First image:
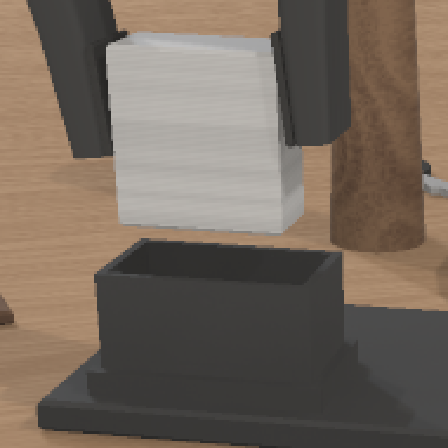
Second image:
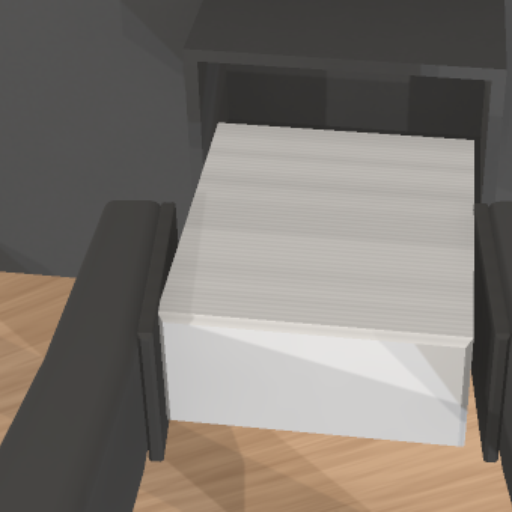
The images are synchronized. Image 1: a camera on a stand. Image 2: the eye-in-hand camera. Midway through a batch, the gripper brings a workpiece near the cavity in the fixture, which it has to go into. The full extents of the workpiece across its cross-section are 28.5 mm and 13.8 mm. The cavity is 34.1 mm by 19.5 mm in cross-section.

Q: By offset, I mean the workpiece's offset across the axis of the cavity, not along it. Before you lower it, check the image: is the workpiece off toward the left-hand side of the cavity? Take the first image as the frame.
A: Yes
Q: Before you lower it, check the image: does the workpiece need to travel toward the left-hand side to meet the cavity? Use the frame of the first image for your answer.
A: No
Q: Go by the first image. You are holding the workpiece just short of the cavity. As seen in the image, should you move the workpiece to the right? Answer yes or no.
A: Yes
